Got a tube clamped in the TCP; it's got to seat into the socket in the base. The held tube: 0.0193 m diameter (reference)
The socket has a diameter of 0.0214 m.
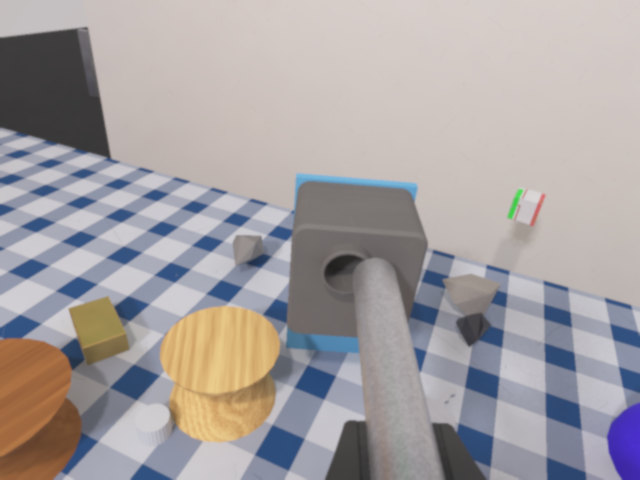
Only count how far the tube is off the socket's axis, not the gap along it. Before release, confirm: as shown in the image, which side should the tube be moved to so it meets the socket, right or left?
Left
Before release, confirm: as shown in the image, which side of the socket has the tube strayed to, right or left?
Right
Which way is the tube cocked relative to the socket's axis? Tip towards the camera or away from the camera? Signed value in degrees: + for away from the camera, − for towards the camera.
+4
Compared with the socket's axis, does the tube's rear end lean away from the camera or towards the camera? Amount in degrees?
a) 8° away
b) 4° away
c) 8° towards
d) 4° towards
d
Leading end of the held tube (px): (374, 276)
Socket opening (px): (347, 273)
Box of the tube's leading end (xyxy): [352, 258, 395, 293]
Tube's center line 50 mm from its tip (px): (386, 354)
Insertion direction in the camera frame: [0.02, -0.54, 0.84]
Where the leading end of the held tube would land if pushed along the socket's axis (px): (373, 272)
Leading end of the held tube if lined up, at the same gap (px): (347, 277)
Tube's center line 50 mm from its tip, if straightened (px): (386, 361)
